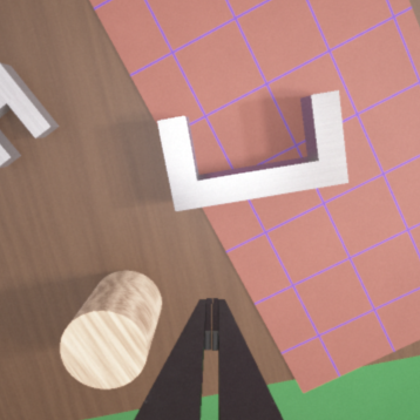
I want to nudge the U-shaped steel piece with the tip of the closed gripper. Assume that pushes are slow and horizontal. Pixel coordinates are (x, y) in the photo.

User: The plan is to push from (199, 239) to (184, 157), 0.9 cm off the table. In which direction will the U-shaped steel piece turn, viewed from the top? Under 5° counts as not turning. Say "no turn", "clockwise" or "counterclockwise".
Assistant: clockwise
